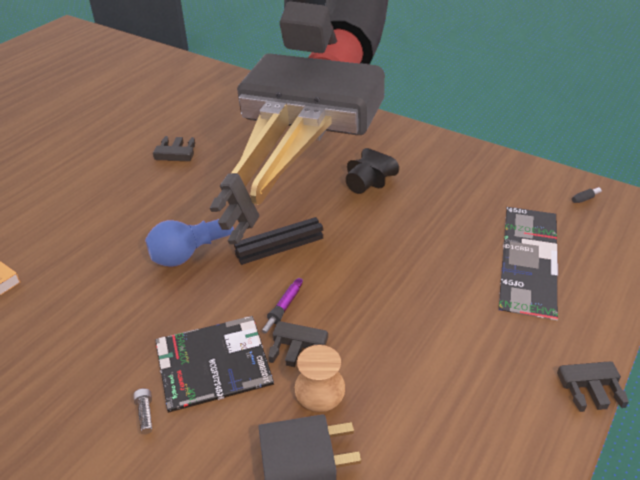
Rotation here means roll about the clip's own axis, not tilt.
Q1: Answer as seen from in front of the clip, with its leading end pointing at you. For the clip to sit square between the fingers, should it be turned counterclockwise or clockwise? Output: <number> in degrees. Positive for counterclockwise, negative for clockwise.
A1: -17

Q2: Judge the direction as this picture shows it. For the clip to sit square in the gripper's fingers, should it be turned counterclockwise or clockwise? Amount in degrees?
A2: 17 deg clockwise

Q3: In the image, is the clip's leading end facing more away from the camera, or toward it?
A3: toward

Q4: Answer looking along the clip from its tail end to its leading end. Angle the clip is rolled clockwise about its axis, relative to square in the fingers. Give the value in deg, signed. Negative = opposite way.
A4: 17
